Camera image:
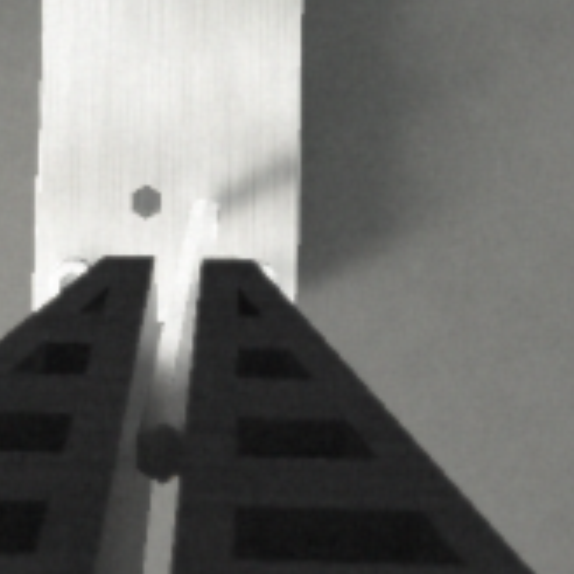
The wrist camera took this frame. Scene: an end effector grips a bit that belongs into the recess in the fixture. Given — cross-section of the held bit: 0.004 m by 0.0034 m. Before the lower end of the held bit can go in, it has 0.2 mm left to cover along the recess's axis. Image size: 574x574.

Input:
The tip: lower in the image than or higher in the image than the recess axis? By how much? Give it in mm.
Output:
lower, 1.1 mm

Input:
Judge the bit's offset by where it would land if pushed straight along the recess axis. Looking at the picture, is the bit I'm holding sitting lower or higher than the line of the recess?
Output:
lower

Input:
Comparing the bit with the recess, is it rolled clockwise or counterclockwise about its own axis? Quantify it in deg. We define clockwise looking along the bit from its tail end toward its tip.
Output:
Hard to tell from this view: probably between 8° clockwise and 21° counterclockwise. I'd look again from closer, or from another side.

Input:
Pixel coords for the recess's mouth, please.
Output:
(146, 202)

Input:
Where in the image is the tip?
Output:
(205, 210)

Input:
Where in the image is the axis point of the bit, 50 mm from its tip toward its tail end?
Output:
(180, 353)

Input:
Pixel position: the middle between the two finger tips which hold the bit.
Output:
(178, 345)

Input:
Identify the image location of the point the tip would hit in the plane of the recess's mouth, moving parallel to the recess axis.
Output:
(205, 210)

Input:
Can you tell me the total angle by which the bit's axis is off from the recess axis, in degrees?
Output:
0°
